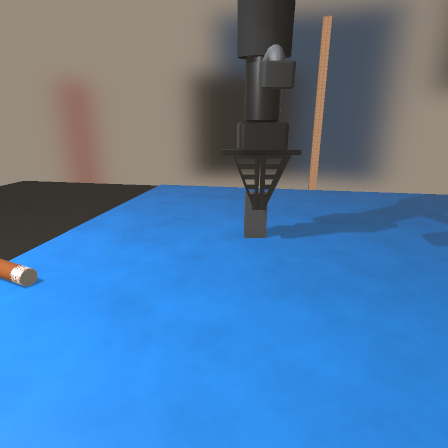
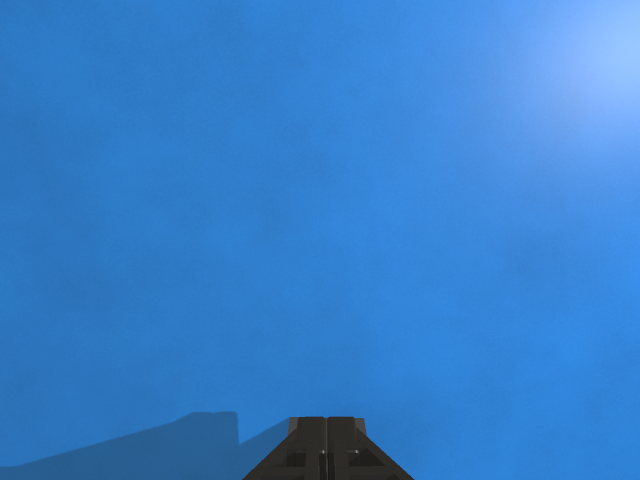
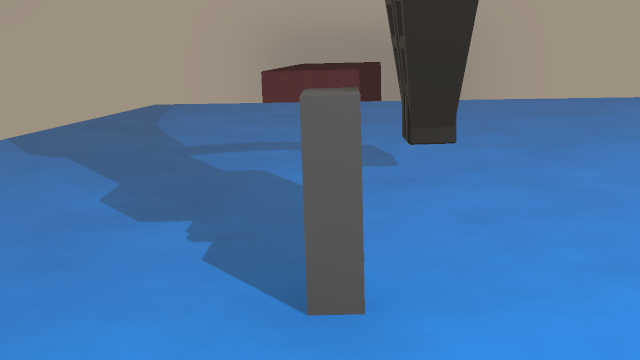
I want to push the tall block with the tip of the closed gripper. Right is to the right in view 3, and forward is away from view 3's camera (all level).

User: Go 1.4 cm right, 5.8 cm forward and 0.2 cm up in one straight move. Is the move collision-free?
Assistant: Yes
